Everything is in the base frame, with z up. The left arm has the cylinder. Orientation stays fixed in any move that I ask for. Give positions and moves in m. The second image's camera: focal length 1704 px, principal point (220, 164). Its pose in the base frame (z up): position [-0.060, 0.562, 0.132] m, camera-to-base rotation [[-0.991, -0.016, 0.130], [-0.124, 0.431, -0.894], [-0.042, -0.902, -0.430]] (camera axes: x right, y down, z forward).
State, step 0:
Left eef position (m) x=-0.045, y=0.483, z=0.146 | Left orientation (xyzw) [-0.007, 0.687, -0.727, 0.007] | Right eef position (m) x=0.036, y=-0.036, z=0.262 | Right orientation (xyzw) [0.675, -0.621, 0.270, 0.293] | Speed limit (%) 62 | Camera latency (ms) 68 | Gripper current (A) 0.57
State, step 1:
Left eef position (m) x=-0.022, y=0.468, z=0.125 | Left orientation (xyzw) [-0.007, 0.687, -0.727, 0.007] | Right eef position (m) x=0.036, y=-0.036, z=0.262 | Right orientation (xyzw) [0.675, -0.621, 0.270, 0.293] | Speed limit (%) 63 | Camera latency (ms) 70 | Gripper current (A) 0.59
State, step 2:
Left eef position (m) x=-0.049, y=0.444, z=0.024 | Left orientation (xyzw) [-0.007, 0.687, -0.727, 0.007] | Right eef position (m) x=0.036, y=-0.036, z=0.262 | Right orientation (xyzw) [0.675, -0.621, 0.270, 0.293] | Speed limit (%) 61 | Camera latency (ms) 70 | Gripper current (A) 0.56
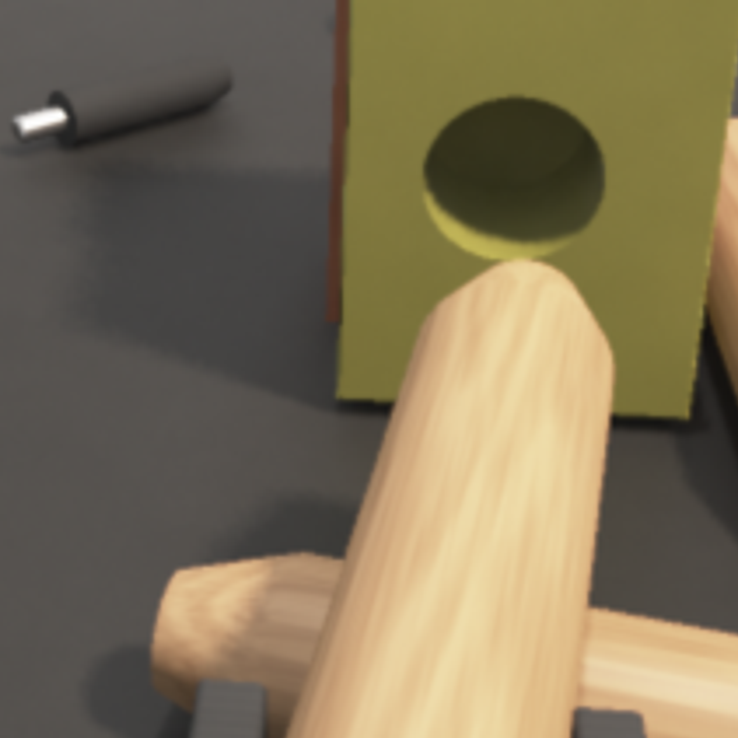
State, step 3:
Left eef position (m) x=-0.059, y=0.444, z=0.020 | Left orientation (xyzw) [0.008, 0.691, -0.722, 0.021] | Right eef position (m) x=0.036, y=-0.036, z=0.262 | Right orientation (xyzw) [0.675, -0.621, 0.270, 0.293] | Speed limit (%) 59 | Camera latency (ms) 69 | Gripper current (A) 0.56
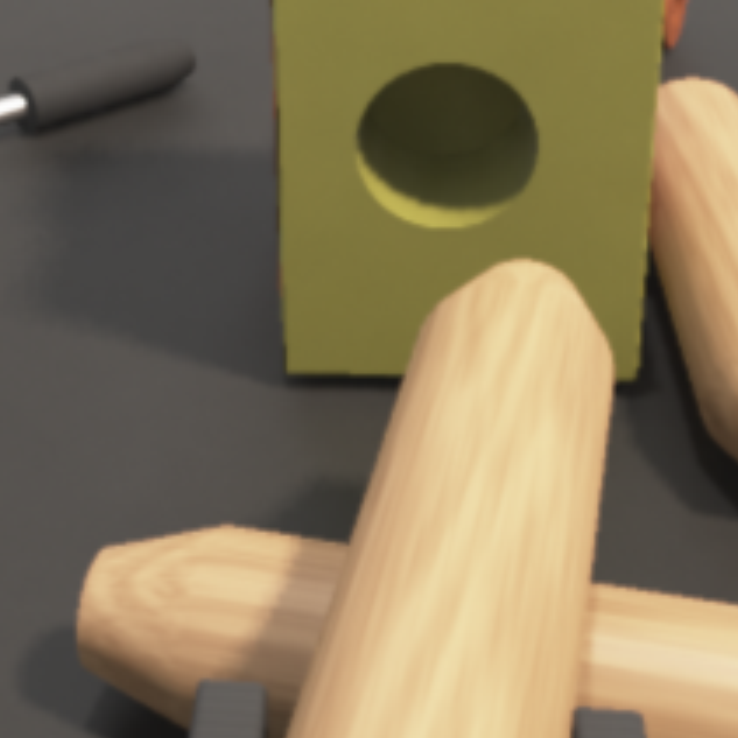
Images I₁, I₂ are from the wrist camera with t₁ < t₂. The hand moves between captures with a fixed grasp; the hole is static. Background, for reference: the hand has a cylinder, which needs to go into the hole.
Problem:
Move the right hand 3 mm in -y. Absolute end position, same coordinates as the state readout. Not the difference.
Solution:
x=0.036, y=-0.039, z=0.262
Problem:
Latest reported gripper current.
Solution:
0.56 A
